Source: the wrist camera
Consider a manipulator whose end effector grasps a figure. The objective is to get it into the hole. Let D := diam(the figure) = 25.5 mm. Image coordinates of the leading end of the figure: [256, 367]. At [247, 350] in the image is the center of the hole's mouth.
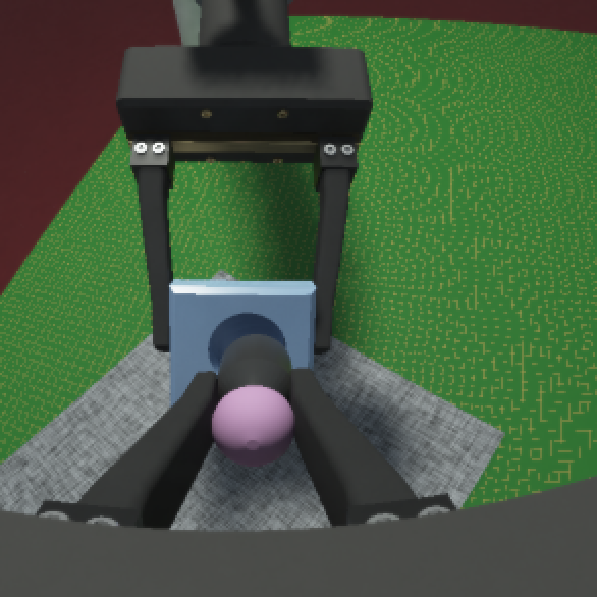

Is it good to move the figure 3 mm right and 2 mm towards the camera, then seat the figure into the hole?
Not yet. That move goes the wrong way. Swing the figure's rear end 2° right, pivoting on its leading end. Shift the figure 3 mm left and 2 mm towards the camera. Then push it straight in.
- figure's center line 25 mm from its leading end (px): [254, 393]
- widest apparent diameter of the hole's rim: 78 px
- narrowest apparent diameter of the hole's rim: 73 px
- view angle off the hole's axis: 17°
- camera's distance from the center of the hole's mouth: 20.7 cm
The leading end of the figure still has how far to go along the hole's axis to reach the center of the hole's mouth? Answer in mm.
Can't tell exactly at this size: roughly 11 to 32 mm. A closer look would help.
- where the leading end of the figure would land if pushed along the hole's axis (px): [255, 355]
